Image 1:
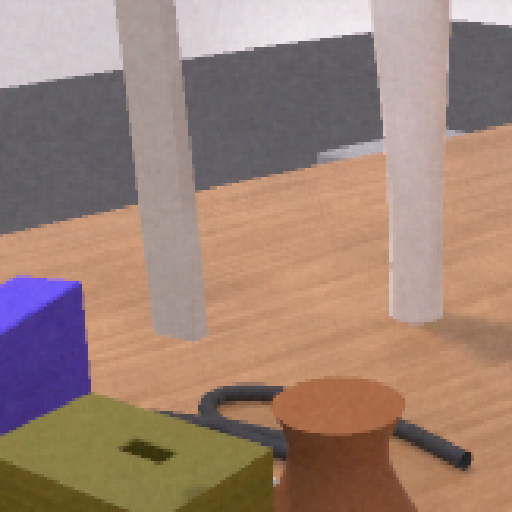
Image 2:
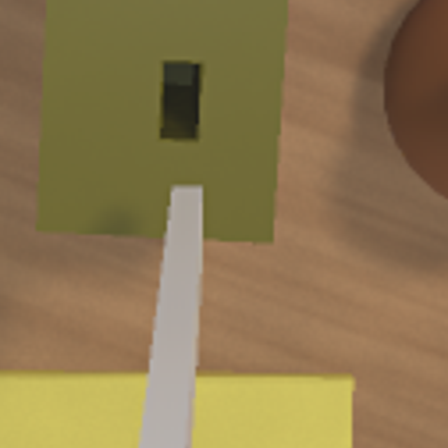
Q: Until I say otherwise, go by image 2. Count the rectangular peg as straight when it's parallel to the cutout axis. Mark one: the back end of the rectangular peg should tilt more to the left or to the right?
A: right
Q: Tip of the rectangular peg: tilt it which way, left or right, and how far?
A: 3° to the left
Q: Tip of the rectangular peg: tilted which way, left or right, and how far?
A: 3° to the right
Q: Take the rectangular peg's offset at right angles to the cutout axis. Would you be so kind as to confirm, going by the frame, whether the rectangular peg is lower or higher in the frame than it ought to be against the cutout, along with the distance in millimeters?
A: Lower, 8.8 mm
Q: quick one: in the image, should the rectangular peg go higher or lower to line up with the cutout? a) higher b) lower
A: a
